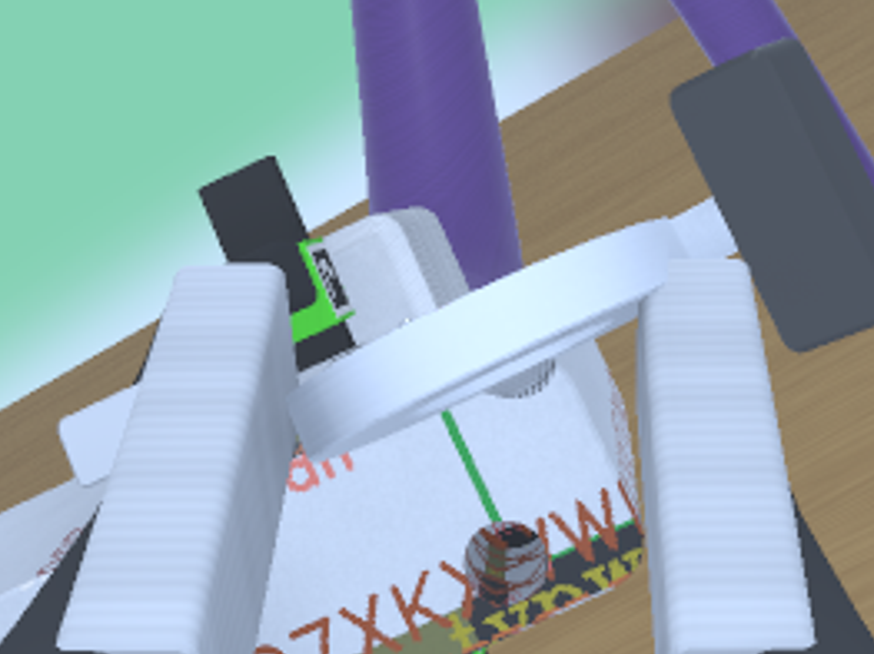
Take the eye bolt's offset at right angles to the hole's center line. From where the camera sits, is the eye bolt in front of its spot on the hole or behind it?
in front
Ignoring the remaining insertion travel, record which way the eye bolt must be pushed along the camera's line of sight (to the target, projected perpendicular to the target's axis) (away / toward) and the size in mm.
Away, 30.3 mm
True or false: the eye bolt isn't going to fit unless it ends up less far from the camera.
False
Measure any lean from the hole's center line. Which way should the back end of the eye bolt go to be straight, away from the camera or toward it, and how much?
Away from the camera, 17 degrees.
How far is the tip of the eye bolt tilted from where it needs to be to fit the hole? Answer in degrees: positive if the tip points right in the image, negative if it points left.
+3°
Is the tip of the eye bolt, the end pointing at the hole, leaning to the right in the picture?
Yes
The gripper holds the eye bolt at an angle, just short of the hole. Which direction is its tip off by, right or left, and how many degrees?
Right, 3 degrees
